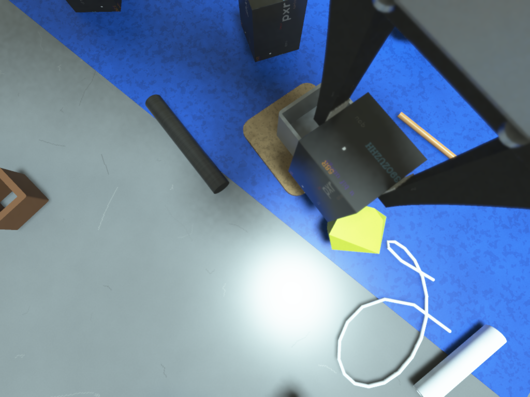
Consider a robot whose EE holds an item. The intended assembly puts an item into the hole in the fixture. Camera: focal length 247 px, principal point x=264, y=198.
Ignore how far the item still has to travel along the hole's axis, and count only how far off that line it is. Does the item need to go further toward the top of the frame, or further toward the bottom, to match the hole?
Further toward the top

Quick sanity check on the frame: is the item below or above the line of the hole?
Below

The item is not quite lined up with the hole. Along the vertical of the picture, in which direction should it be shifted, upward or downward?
Upward

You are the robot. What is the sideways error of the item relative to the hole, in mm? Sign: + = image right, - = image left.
+2.6 mm

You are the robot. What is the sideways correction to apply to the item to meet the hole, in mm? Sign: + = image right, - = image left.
-2.6 mm

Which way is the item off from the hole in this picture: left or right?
right
